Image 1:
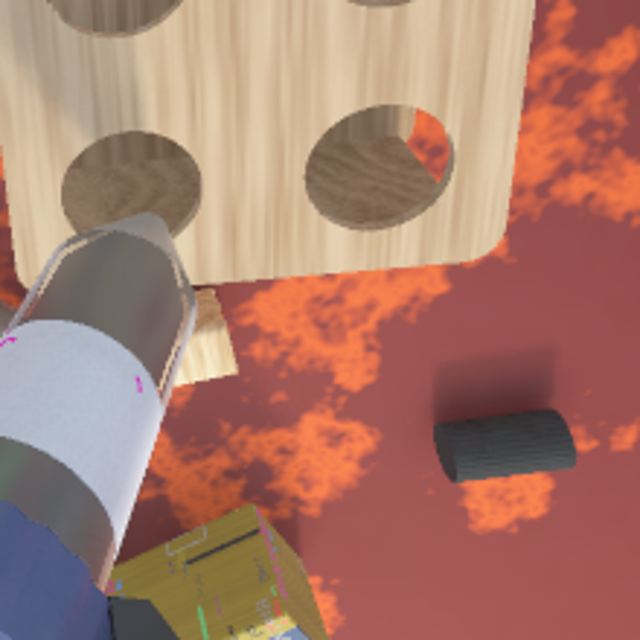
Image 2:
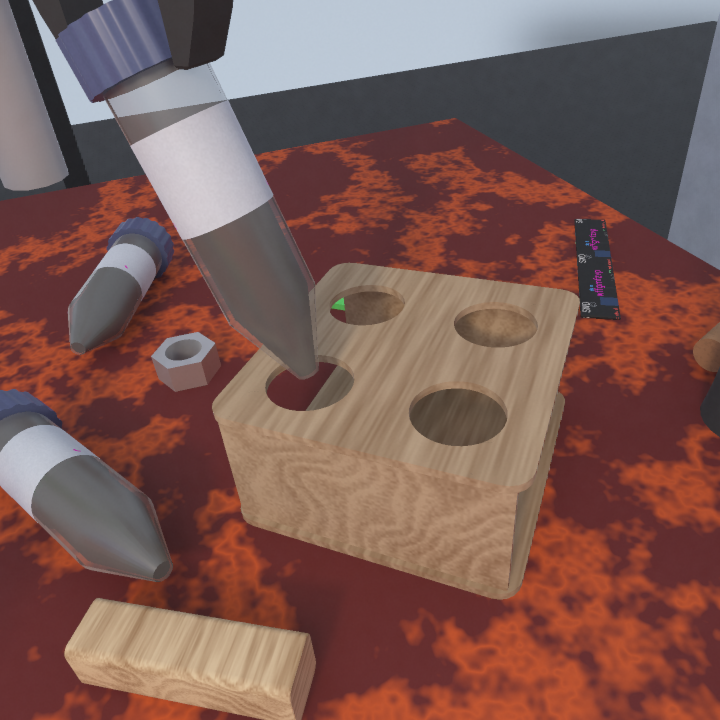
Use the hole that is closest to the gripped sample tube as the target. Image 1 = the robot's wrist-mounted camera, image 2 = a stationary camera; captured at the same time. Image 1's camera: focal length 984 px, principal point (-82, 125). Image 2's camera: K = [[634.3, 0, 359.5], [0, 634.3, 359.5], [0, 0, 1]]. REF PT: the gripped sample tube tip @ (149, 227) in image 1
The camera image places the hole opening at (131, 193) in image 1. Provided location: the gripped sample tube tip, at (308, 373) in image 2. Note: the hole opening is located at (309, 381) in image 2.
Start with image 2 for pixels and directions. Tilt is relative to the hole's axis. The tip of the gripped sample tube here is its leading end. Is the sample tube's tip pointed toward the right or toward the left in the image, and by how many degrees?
Toward the right, 16.8°

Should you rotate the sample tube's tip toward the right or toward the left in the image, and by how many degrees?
Toward the left, 16.8°

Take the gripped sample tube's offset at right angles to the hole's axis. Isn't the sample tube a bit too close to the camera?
Yes

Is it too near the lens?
Yes
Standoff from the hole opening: 7.1 mm
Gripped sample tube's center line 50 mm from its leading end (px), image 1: (78, 381)
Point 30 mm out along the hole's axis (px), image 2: (297, 302)
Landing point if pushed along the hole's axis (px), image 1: (144, 209)

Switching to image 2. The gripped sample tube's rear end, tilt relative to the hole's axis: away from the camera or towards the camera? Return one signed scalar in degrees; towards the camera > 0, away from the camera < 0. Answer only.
-13.9

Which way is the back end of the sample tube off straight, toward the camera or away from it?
Away from the camera, by 13.9°.
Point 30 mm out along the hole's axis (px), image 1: (153, 277)
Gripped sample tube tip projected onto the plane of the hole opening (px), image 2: (311, 390)
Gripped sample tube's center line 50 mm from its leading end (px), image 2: (233, 227)

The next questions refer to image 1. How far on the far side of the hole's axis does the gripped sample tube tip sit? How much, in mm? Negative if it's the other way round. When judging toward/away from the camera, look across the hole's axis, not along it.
+4.6
